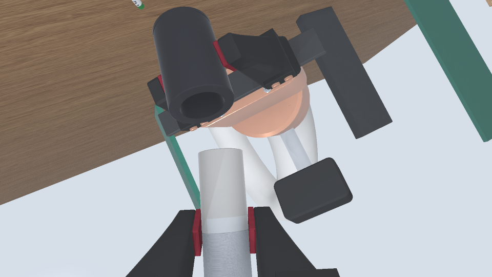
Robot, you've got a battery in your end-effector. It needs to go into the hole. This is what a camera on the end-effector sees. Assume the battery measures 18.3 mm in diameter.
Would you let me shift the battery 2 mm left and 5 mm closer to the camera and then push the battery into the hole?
No. Swing the battery's rear end 11.5° right and 15.5° closer to the camera, pivoting on its tip. Then make that move, and slide it straight in.
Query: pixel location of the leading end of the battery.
(220, 151)
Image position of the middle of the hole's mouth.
(202, 106)
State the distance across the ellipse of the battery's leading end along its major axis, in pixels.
44 px
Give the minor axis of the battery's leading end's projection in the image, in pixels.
7 px
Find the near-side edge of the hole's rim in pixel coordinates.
(198, 93)
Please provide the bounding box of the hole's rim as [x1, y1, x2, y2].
[179, 92, 224, 118]
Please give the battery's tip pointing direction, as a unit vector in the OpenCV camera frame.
[-0.08, -0.98, 0.19]
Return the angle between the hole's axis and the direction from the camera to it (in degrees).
56.9°
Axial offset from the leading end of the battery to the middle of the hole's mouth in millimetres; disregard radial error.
20 mm
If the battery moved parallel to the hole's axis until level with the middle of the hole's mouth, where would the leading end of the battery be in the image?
(209, 110)
